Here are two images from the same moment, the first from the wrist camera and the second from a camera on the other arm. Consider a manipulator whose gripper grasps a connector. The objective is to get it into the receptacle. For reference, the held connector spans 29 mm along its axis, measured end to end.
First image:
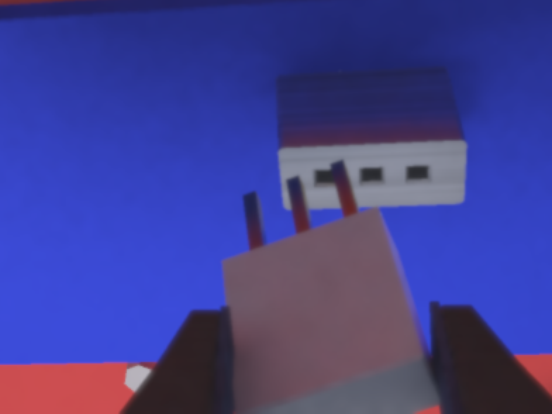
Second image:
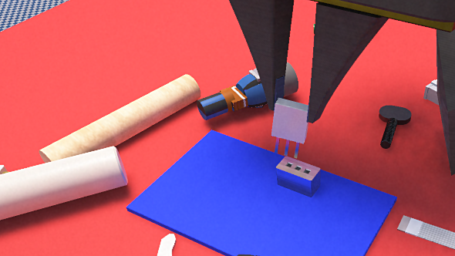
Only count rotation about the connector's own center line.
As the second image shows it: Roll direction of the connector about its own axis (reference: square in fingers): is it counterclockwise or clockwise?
counterclockwise
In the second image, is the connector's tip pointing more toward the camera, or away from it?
away
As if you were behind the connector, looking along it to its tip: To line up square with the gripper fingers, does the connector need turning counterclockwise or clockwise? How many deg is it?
clockwise, 16.9°
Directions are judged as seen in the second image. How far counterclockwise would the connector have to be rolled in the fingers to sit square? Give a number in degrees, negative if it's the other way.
-16.9
